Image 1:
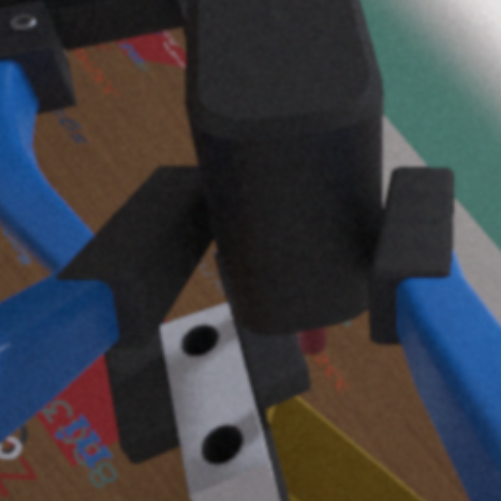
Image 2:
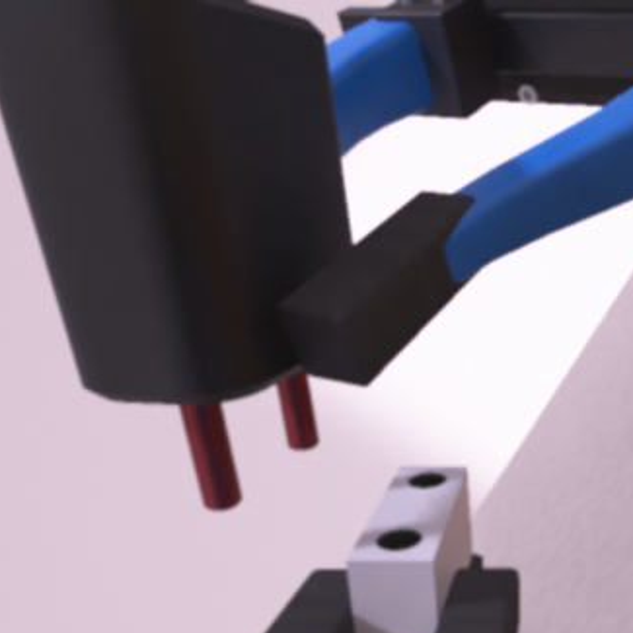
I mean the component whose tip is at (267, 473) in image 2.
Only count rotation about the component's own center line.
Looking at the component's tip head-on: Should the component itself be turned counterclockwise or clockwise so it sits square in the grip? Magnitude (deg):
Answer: 15 deg counterclockwise
